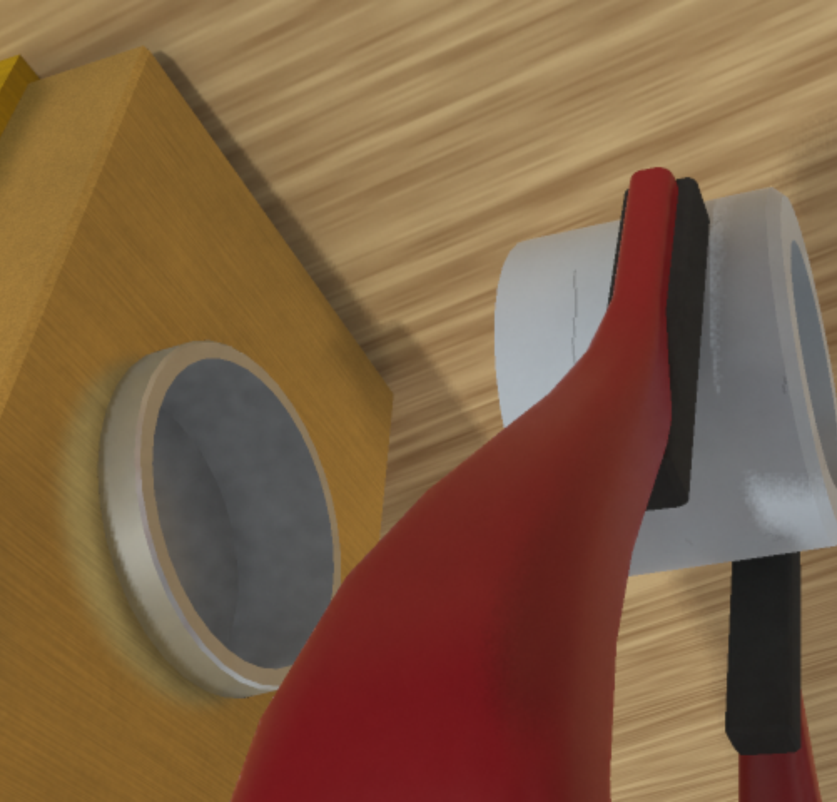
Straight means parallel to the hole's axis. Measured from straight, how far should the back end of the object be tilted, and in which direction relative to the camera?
5°, away from the camera
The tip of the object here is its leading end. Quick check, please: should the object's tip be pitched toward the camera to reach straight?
Yes
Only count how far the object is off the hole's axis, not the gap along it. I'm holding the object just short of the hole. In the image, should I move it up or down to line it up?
down
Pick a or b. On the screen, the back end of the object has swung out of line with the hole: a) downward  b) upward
a
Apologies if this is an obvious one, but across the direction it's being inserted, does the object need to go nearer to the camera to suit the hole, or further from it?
further
